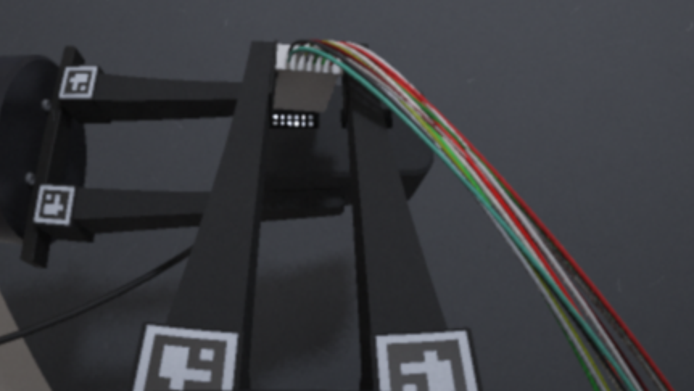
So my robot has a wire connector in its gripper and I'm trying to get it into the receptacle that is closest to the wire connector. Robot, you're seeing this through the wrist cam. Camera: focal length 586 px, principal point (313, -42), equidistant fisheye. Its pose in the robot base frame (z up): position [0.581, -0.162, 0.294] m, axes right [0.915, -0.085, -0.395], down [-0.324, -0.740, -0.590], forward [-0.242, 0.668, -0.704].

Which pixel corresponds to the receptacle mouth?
(293, 118)
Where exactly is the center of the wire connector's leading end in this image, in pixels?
(298, 100)
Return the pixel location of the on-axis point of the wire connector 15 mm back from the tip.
(304, 81)
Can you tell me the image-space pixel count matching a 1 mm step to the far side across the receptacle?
2.5
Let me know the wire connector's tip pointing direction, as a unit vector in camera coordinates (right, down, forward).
[-0.13, 0.61, 0.78]
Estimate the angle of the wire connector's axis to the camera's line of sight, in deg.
25
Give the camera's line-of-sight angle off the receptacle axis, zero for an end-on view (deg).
27
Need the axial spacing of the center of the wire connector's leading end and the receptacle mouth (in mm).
12.2
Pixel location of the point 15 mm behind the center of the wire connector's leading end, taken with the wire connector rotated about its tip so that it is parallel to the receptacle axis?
(300, 78)
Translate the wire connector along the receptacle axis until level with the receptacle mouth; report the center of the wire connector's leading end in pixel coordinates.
(297, 116)
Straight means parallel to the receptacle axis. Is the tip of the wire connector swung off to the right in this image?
No.
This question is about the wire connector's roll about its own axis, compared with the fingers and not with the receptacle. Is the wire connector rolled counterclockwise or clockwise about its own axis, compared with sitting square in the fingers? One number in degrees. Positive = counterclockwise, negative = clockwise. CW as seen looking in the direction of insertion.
0
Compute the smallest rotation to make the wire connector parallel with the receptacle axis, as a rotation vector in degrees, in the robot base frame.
[-4, -4, 2]
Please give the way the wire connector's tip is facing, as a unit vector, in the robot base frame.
[-0.51, 0.08, -0.86]
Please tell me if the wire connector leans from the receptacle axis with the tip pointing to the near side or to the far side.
Far side
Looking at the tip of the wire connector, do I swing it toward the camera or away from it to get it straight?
Toward
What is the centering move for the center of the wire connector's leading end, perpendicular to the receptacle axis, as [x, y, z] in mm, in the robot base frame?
[-1.3, -0.7, 0.7]
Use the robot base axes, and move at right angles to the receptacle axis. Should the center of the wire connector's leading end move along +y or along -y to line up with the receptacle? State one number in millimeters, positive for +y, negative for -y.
-0.7
